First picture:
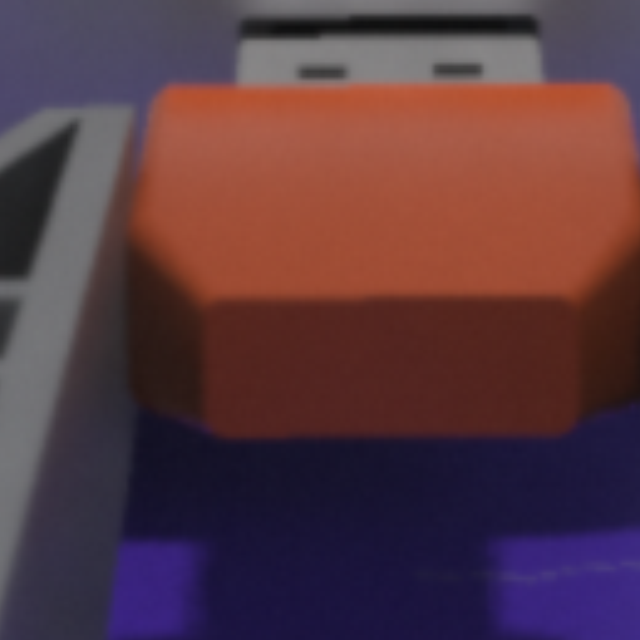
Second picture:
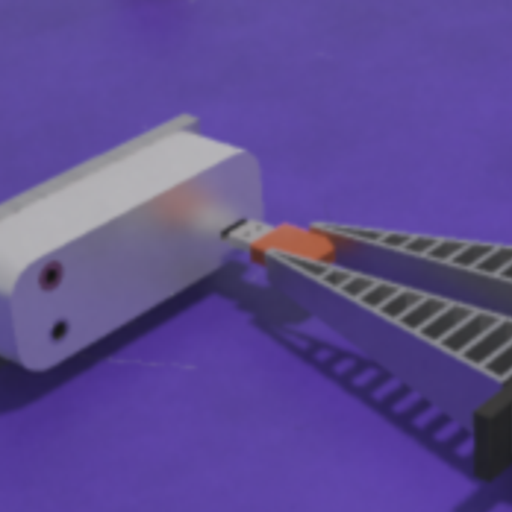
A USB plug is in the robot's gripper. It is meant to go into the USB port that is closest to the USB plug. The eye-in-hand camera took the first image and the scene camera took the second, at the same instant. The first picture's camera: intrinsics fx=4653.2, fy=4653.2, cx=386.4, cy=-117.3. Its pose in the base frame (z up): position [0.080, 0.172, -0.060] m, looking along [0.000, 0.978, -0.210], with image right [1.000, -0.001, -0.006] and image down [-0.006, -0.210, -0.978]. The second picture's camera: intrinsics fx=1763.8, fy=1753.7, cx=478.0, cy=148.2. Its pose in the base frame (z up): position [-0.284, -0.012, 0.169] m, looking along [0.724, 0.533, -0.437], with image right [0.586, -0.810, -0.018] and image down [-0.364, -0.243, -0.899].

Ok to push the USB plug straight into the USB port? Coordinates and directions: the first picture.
Yes. It's lined up and straight, so push it straight in.
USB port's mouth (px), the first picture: [389, 72]
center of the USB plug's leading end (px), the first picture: [389, 90]
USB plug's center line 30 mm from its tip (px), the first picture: [390, 314]
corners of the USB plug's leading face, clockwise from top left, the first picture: [239, 37], [538, 35], [538, 143], [241, 145]
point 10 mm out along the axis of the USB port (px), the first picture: [389, 136]
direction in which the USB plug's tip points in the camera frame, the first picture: [0.00, -0.21, 0.98]
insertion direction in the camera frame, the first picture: [0.00, -0.21, 0.98]
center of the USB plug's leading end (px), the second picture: [240, 232]
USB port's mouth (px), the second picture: [234, 230]
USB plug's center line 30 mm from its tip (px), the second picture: [309, 257]
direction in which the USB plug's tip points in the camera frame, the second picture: [-0.81, -0.24, 0.53]
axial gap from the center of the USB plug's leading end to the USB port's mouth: 3 mm
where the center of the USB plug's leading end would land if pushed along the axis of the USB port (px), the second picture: [234, 230]
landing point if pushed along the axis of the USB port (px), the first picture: [389, 73]
